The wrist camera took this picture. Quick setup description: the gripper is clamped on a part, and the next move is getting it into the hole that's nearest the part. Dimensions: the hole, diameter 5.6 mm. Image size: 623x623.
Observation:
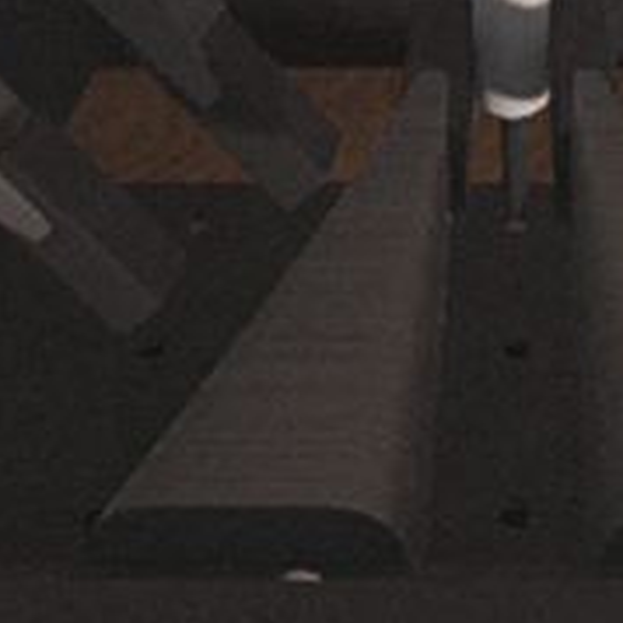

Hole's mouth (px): [515, 346]
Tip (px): [515, 216]
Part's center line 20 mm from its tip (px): [513, 131]
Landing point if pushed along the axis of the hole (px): [515, 351]
